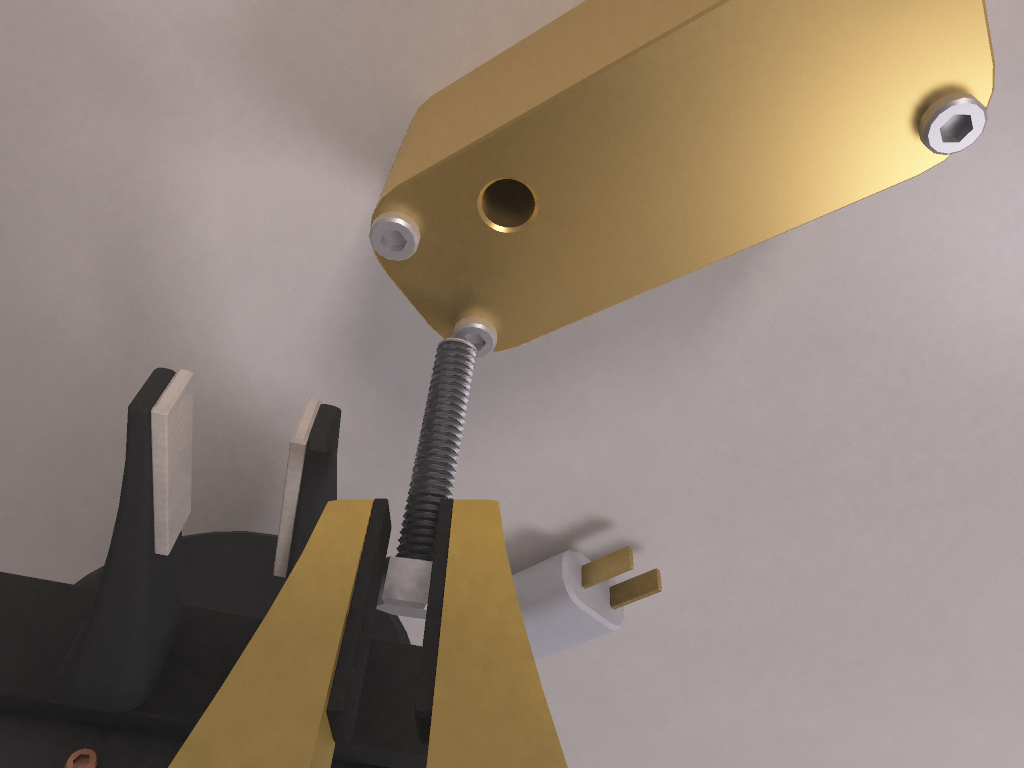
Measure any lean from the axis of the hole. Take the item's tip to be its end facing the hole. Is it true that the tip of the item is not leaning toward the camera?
No
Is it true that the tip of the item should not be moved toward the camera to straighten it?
Yes
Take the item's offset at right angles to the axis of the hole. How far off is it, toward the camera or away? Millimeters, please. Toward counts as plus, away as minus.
-21.6 mm
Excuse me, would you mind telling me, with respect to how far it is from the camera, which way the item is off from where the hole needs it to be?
Too far from the camera
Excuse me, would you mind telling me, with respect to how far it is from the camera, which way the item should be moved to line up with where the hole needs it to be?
Nearer the camera
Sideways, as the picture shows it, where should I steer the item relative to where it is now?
Further right
